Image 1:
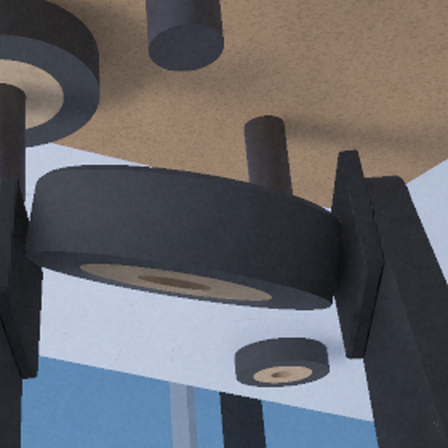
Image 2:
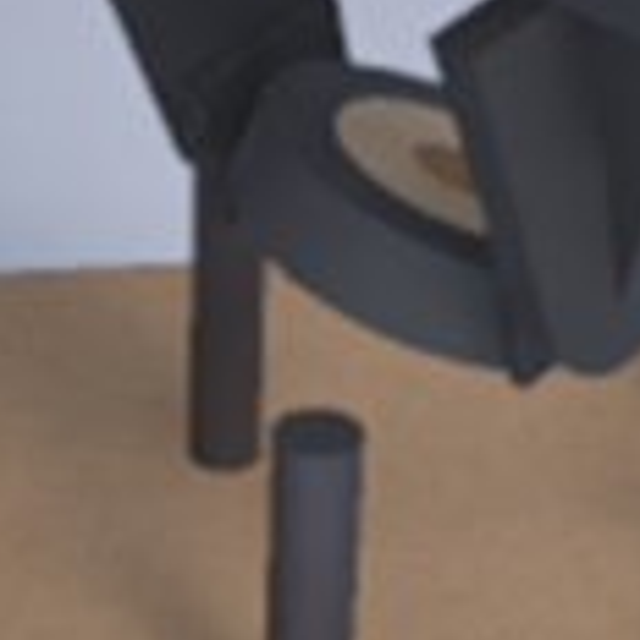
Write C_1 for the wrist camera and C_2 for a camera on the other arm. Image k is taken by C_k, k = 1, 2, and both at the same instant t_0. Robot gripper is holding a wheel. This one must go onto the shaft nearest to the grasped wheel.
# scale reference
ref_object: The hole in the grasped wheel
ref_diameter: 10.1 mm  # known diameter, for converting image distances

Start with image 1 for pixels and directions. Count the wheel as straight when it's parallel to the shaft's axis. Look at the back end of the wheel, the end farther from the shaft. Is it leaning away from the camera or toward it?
Away
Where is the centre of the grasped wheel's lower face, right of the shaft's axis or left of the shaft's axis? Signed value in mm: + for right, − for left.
-1.4
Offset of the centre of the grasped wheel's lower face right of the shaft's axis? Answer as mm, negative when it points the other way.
-1.4
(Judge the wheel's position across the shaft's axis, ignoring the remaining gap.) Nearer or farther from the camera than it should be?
farther
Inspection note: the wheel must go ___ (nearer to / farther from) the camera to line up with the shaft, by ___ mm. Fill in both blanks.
Nearer to, 10.9 mm
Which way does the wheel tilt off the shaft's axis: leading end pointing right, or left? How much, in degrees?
Right, 13°
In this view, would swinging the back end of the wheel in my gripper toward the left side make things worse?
Yes
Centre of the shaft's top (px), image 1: (186, 48)
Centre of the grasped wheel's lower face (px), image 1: (187, 204)
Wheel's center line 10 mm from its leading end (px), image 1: (175, 278)
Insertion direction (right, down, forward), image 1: [-0.03, -0.92, 0.38]
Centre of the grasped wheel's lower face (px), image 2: (413, 257)
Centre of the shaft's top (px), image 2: (318, 431)
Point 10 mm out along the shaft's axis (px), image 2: (321, 347)
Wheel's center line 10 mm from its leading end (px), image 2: (453, 174)
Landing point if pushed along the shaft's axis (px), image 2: (403, 401)
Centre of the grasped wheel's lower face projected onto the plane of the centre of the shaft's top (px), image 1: (179, 97)
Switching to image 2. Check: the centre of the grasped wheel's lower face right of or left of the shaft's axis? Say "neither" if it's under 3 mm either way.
Right
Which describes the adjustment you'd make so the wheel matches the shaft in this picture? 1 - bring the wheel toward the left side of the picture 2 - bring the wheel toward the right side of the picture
1
